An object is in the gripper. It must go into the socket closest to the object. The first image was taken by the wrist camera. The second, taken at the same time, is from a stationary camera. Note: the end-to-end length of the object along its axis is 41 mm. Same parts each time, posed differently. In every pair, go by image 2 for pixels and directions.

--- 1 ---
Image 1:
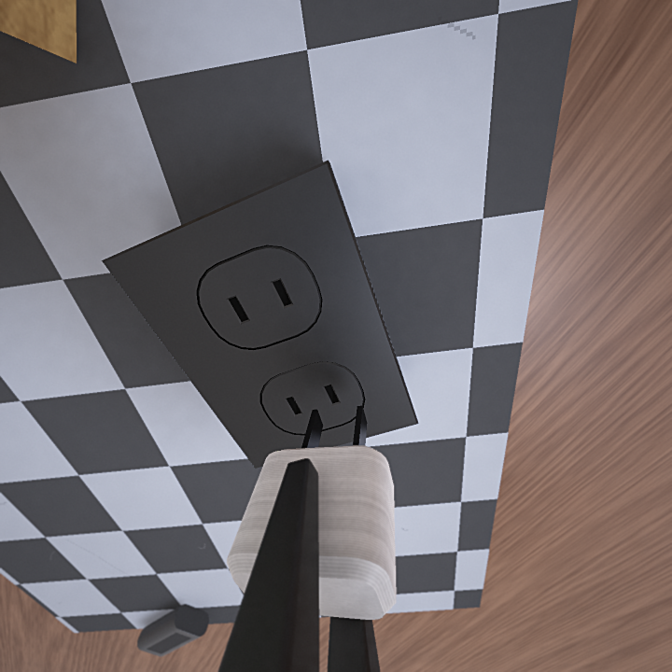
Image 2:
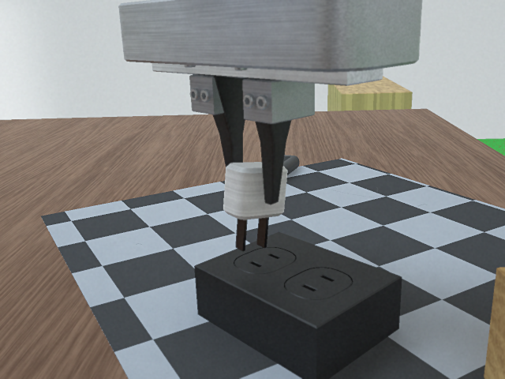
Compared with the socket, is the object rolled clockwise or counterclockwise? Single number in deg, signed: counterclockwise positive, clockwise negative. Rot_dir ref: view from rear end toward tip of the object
-7
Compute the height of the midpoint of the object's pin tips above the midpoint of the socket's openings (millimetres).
9 mm

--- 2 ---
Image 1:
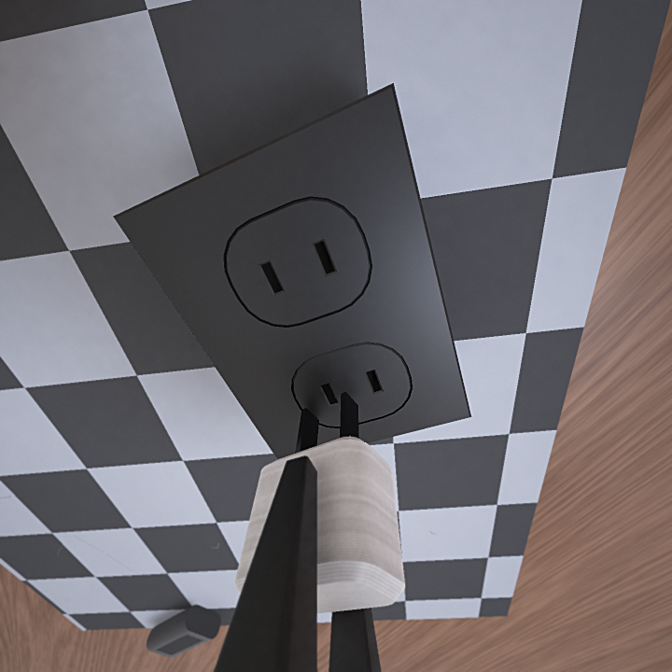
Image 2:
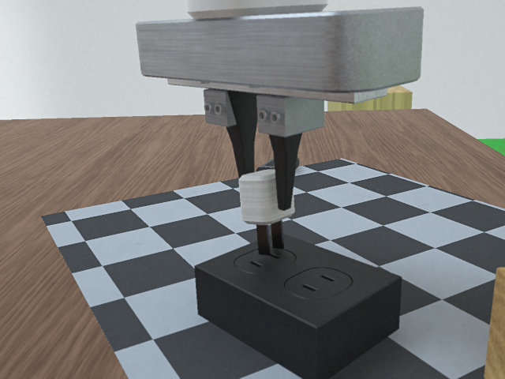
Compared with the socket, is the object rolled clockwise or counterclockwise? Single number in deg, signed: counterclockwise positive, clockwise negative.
12
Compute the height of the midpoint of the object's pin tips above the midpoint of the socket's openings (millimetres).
1 mm
